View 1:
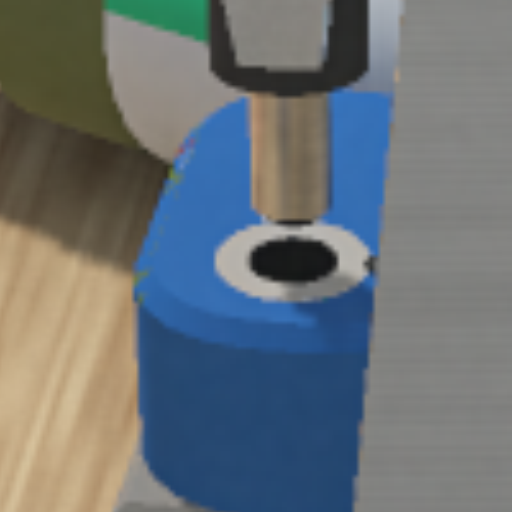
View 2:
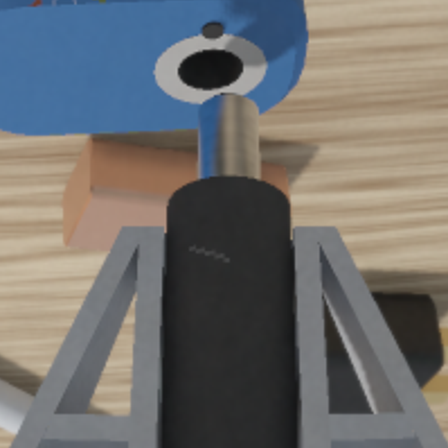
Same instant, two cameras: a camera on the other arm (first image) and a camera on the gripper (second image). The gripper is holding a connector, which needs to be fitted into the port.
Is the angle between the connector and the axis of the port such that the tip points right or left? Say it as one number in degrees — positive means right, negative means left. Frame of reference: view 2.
+5
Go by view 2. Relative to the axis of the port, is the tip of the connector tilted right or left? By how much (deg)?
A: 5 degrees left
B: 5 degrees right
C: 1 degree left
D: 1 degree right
B
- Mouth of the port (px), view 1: (292, 260)
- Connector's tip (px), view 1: (292, 214)
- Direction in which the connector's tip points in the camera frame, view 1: [0.05, 0.96, 0.27]
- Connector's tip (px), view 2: (228, 104)
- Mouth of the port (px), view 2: (210, 69)
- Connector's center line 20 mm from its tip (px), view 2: (229, 303)
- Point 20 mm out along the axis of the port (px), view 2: (229, 257)
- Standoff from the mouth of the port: 4.4 mm
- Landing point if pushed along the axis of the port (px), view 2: (224, 67)
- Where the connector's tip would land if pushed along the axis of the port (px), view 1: (293, 270)
